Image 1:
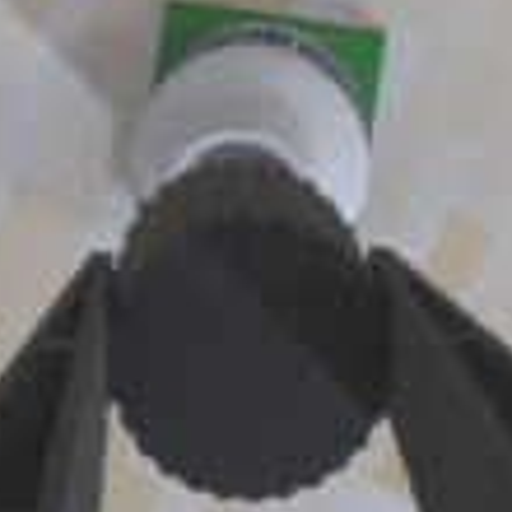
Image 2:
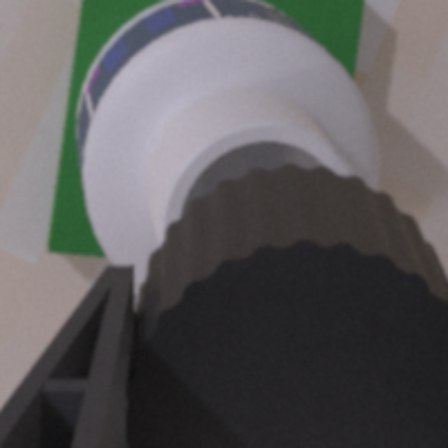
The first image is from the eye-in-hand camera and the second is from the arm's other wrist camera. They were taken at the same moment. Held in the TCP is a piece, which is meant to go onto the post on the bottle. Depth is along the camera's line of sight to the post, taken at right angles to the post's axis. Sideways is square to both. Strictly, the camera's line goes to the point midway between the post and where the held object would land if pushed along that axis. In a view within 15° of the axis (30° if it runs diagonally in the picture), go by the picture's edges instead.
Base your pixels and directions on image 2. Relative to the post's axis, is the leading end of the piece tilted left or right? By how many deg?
8 degrees right
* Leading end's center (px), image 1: (238, 279)
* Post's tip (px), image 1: (240, 208)
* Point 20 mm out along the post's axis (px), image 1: (227, 263)
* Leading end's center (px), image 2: (293, 319)
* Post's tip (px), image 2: (264, 226)
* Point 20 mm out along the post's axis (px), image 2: (301, 296)
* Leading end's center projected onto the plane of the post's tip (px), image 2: (248, 229)
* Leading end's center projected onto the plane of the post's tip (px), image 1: (252, 207)
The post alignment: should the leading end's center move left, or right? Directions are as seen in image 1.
Left
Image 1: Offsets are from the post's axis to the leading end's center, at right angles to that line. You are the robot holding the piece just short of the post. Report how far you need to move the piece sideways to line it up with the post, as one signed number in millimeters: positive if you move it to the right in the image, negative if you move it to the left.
-1.7 mm
